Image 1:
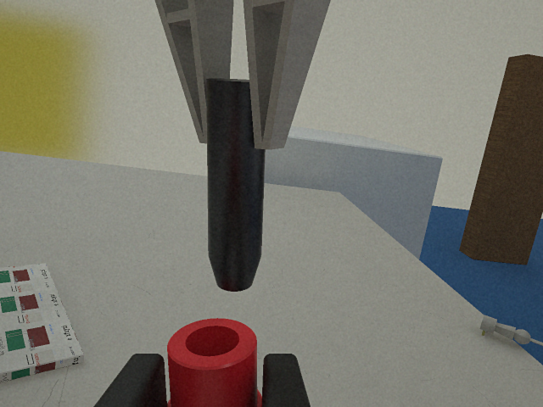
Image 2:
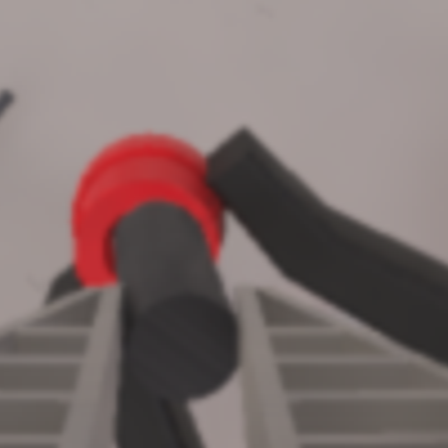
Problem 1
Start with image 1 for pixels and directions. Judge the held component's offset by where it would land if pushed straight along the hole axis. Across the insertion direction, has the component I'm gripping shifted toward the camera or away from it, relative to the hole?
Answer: It has shifted away from the camera.
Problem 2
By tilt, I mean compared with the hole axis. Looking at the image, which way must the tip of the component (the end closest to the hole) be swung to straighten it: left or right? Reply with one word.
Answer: right
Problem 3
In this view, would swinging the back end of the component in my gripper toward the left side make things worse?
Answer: No
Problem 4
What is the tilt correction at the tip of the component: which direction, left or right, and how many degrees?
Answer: Right, 1.5°
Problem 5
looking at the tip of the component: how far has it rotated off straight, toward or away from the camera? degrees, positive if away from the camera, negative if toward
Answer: +5.2°
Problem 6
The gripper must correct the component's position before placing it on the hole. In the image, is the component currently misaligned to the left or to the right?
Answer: To the right
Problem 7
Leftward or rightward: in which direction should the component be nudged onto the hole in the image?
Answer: Leftward
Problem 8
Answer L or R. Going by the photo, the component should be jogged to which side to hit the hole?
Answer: L
